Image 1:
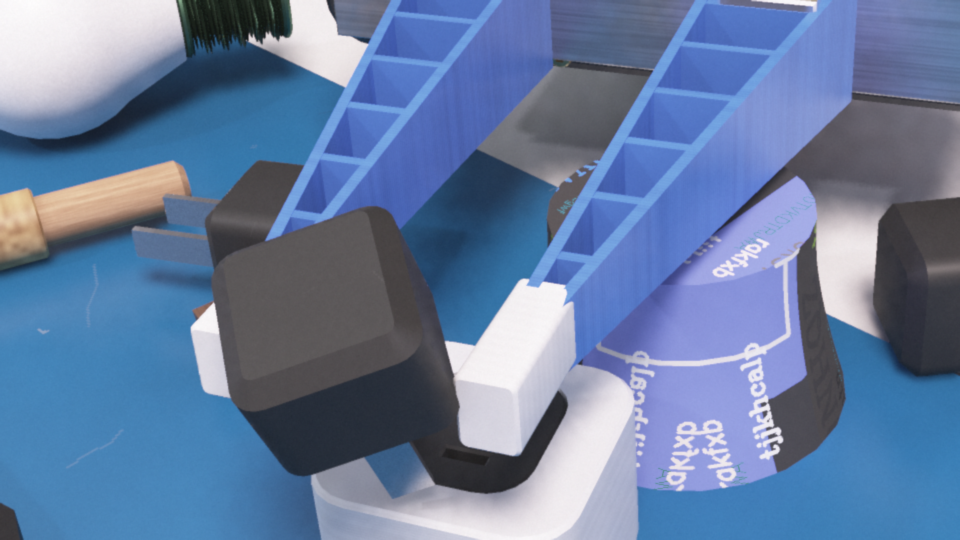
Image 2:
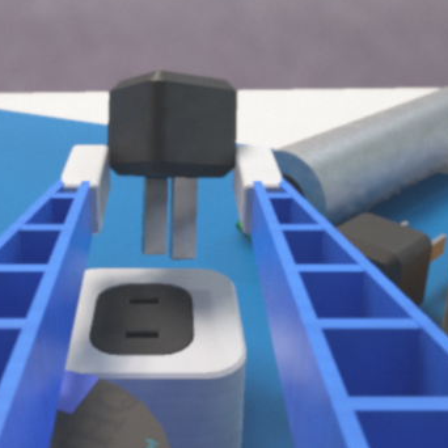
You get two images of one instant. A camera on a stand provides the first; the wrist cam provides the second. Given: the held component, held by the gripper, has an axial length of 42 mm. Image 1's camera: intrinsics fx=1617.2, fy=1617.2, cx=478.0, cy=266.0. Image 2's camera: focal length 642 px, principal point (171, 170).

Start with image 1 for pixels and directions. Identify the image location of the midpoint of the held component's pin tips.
(404, 450)
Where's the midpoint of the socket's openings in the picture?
(481, 428)
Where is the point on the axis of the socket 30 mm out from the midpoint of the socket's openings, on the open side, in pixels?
(464, 261)
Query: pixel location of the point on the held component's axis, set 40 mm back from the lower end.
(311, 301)
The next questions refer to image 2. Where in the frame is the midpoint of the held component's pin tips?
(167, 256)
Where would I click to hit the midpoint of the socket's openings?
(143, 316)
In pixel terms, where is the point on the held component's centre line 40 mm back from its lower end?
(172, 88)
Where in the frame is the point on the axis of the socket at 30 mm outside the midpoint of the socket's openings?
(140, 189)
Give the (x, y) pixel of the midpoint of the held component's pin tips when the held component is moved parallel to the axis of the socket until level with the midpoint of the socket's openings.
(167, 280)
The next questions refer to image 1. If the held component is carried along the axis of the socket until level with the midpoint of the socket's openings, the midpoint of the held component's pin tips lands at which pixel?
(408, 484)
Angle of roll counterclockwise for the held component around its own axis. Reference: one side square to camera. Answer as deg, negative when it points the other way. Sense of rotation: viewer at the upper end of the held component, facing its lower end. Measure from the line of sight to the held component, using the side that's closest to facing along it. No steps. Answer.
-16
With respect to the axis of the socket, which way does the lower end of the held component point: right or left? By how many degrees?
right, 12°
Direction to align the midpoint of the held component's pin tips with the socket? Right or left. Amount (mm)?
right, 12 mm
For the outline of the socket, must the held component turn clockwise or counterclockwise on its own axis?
clockwise
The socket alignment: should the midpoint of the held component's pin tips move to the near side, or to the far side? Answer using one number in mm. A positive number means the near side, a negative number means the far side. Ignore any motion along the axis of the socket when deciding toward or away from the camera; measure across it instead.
-11
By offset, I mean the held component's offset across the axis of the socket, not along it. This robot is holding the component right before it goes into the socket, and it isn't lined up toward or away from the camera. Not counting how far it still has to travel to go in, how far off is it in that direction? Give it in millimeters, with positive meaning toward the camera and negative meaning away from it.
+11 mm
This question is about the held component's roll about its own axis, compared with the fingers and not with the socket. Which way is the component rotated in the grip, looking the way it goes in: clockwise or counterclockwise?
counterclockwise
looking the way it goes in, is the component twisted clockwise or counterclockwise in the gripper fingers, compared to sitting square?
counterclockwise
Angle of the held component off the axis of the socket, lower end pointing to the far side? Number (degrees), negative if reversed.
21
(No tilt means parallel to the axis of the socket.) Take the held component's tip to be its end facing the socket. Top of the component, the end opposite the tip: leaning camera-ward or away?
Camera-ward
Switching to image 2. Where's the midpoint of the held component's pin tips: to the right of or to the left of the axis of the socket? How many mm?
right, 6 mm
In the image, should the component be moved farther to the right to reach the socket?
No
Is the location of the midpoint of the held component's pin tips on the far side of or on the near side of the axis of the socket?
far side
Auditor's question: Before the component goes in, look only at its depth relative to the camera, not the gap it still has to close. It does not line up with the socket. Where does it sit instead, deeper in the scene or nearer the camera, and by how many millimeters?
Deeper in the scene, 15 mm
